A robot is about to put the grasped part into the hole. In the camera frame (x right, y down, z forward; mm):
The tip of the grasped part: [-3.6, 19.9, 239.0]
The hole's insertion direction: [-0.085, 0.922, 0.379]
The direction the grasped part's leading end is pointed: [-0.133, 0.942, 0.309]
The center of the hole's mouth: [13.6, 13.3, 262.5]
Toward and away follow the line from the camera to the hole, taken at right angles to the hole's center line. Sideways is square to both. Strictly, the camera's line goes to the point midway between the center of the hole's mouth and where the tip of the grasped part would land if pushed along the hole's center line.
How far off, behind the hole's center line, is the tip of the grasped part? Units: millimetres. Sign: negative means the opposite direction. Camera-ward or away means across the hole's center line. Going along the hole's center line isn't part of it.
-25

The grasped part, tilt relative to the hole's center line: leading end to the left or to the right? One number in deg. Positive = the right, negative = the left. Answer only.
-3

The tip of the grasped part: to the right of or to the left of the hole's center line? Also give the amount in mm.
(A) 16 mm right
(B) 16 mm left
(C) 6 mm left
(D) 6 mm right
B
